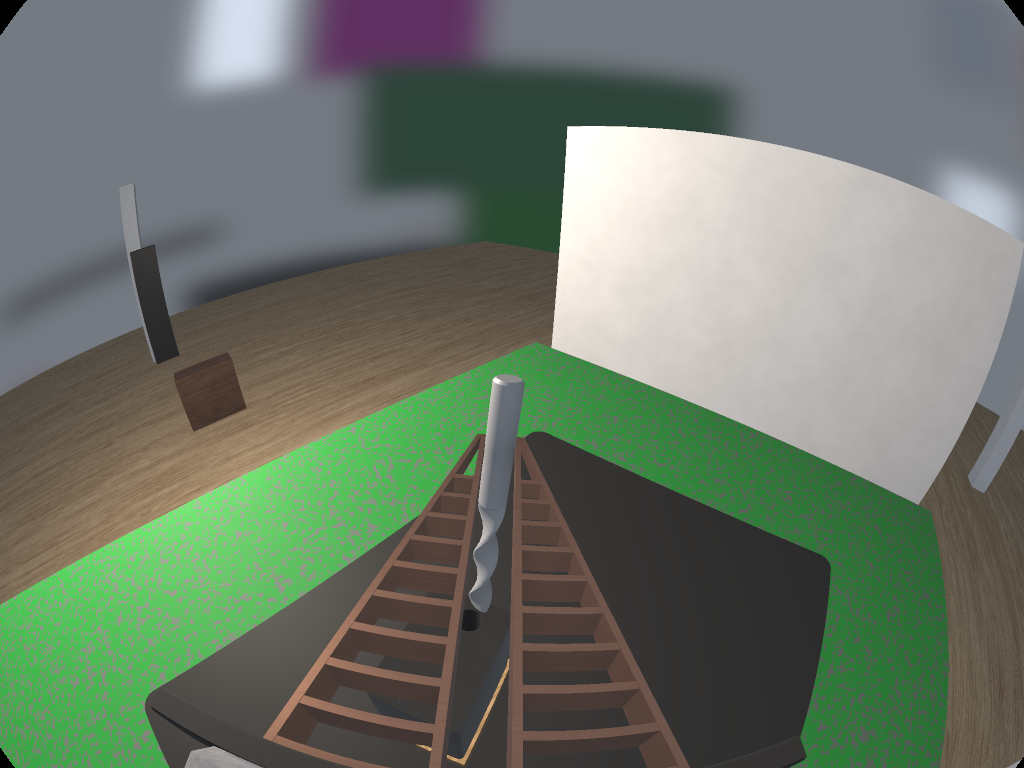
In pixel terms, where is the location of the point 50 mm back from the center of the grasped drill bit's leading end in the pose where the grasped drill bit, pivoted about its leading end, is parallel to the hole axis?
[480, 541]
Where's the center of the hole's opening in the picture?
[468, 620]
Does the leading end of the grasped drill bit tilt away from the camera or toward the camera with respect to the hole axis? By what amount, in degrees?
toward, 4.9°
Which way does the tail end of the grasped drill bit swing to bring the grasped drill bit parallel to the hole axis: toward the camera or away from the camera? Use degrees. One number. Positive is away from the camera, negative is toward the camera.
-4.9
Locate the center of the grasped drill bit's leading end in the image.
[479, 605]
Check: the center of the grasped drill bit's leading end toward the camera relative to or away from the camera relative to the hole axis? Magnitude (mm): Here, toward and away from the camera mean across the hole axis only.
away, 7.8 mm
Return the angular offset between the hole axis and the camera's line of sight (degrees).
32.0°
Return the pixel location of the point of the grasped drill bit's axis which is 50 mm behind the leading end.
[488, 535]
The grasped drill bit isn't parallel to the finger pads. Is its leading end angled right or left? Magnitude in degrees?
left, 2.7°
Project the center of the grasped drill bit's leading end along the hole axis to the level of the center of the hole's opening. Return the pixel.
[478, 608]
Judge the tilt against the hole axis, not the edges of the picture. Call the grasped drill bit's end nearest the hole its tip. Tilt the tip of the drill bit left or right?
Right
